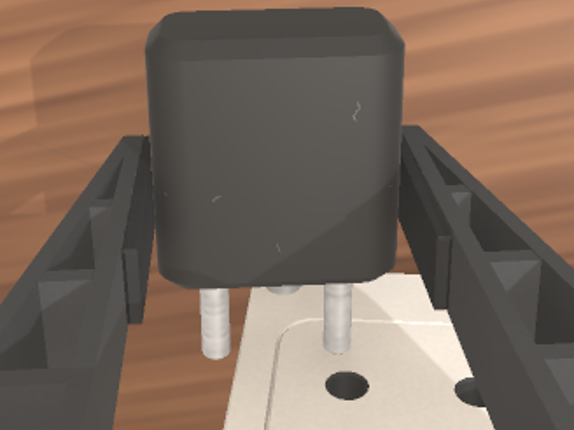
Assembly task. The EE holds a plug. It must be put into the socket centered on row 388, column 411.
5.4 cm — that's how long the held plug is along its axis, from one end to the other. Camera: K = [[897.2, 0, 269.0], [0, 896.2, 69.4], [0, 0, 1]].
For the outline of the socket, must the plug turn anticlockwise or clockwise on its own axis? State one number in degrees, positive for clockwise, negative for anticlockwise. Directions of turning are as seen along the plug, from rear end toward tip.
+8
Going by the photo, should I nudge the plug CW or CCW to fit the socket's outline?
Nudge it 8° CW.
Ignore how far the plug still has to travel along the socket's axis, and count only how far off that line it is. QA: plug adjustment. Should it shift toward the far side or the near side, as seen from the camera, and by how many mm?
Near side, 7.5 mm
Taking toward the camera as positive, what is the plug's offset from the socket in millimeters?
-7.5 mm
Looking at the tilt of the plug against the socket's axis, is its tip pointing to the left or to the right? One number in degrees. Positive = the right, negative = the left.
0
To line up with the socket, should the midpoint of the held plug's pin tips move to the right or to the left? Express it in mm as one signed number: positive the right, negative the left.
+20.5
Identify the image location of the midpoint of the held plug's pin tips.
[276, 350]
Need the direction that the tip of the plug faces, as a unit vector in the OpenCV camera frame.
[0.01, 0.94, 0.33]
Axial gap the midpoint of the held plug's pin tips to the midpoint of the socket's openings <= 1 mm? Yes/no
Yes
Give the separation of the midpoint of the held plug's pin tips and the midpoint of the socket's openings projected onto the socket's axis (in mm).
0.2 mm
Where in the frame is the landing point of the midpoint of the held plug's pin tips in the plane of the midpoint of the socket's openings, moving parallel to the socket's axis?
[276, 351]
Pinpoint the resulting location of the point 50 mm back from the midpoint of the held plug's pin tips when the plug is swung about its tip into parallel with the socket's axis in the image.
[272, 48]
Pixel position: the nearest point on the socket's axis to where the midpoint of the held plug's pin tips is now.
[411, 387]
